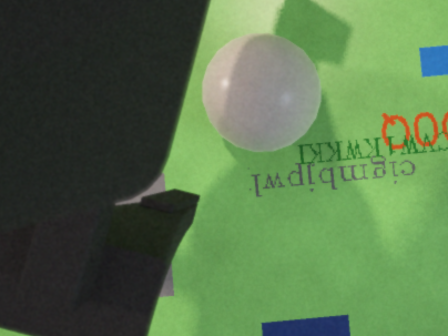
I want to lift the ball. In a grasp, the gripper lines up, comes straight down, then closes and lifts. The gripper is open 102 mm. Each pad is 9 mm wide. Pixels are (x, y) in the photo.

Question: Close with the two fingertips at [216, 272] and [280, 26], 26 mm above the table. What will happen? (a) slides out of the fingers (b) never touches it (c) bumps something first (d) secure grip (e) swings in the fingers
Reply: d
